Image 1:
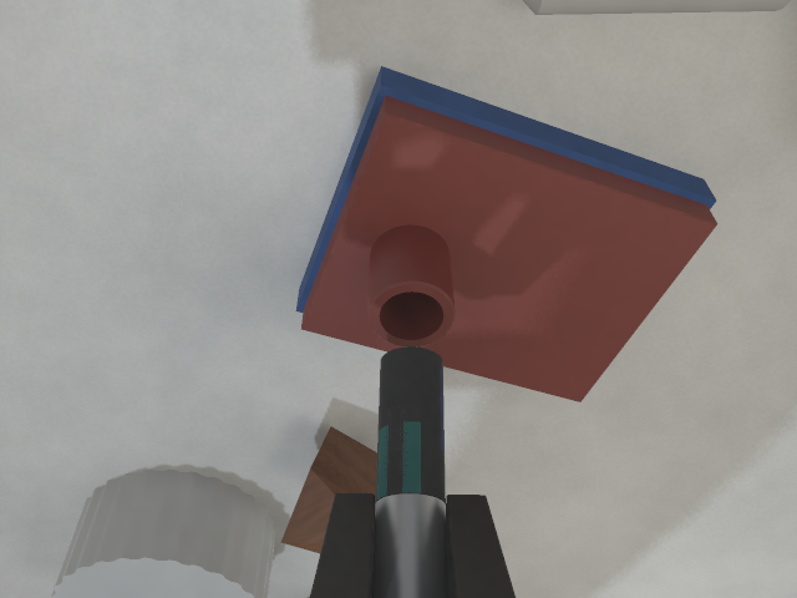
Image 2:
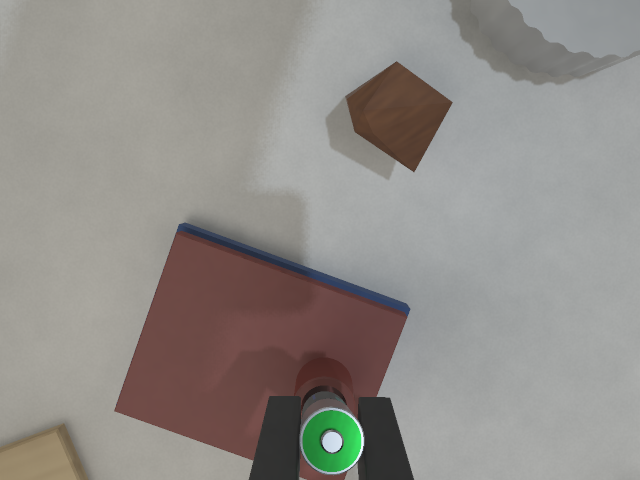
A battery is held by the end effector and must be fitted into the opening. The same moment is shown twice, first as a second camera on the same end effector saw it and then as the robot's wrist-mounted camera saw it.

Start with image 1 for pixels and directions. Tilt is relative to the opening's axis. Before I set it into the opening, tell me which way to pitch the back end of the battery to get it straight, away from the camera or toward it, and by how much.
Toward the camera by 15.8°
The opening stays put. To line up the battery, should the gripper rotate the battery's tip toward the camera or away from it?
Rotate the tip 15.8° away from the camera.
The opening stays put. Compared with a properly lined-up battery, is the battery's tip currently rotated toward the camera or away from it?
The tip is rotated 15.8° toward the camera.
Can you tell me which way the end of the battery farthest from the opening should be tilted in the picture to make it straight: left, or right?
Right
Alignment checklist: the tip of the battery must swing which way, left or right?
left
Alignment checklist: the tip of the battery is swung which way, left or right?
right
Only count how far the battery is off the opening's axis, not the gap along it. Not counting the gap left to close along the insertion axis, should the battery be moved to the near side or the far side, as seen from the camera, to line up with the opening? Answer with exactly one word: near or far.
near
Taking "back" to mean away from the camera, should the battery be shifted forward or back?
forward
